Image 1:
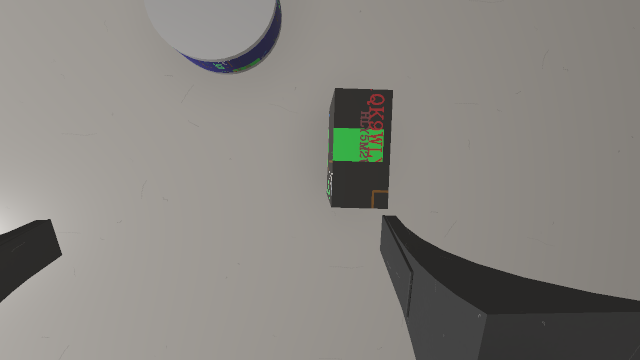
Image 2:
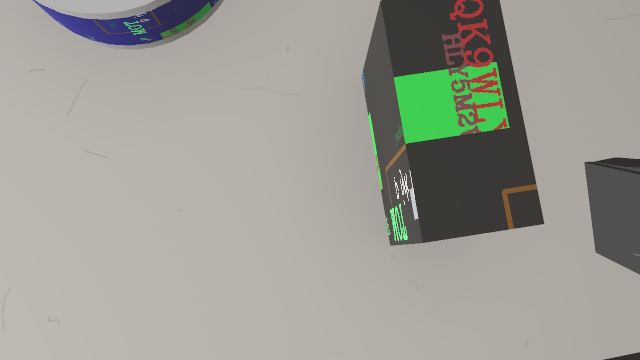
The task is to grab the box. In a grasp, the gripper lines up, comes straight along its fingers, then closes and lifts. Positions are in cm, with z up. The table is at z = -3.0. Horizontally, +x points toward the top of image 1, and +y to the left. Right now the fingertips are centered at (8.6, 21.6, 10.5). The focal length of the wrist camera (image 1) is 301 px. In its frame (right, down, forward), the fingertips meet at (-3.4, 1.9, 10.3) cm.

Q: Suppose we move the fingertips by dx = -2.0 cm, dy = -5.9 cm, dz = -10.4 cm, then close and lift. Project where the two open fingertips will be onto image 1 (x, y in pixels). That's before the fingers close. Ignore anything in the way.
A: (274, 226) and (432, 224)

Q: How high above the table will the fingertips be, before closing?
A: 3.1 cm

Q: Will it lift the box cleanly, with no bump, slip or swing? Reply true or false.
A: false

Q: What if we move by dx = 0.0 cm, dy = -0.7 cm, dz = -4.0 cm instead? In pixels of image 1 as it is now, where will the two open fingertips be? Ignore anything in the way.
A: (144, 216) and (377, 213)

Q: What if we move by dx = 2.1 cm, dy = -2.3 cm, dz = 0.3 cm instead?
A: (115, 177) and (452, 173)
